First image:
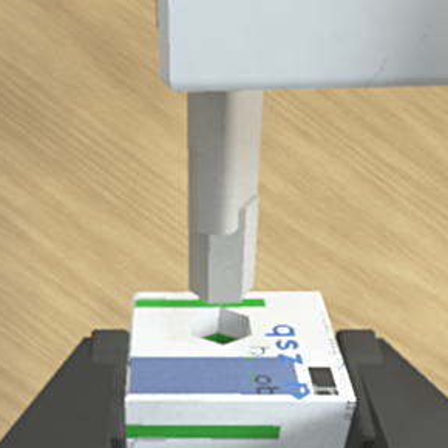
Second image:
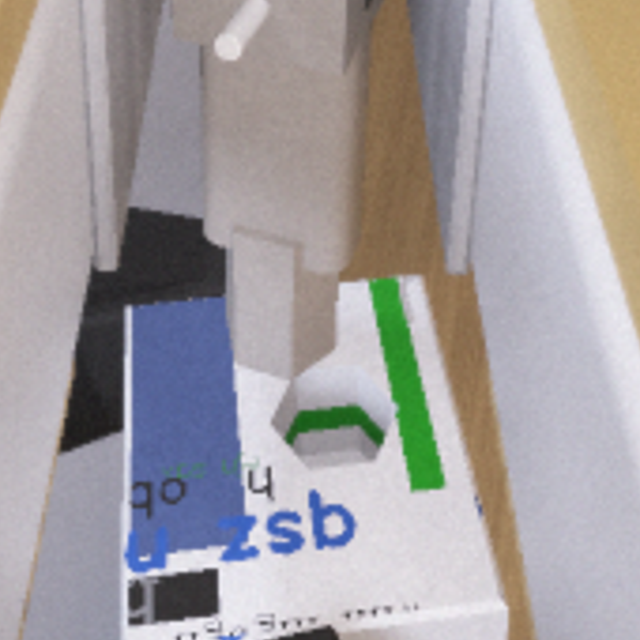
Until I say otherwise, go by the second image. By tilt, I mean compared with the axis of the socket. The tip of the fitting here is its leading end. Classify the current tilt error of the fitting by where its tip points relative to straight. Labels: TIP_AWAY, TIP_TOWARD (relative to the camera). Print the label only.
TIP_TOWARD

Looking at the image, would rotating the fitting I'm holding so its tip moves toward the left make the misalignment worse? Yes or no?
Yes

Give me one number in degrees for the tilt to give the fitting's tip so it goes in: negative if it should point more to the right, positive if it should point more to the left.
-3°

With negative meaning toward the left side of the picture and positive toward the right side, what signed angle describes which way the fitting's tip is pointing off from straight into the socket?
-3°

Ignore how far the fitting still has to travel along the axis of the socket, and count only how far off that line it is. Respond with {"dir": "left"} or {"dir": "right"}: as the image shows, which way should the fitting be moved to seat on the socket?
{"dir": "right"}

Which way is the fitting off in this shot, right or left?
It's off to the left.
